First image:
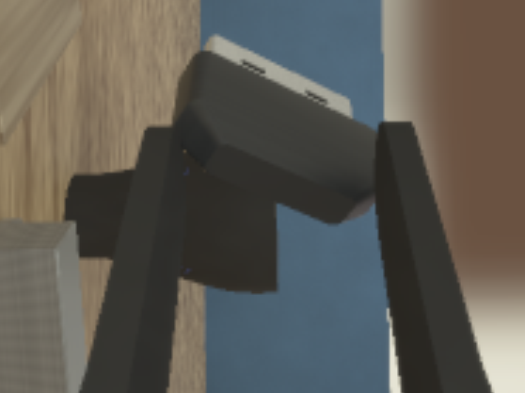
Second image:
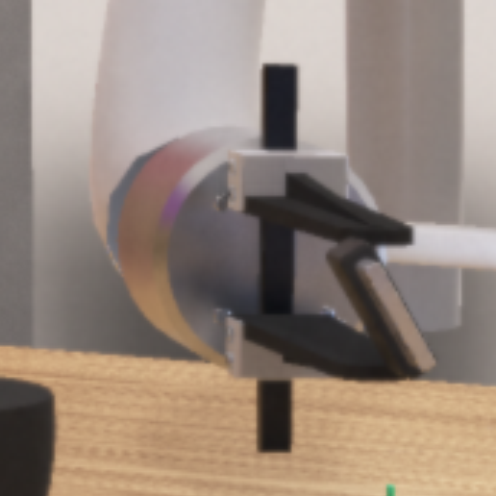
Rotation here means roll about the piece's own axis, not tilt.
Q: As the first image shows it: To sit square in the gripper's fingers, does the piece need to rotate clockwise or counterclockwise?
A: Counterclockwise
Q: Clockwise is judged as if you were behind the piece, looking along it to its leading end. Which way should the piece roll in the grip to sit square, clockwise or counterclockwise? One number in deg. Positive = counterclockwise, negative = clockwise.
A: 32
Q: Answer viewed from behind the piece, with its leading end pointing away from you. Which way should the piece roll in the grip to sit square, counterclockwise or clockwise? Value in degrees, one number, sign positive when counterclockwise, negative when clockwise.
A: 32
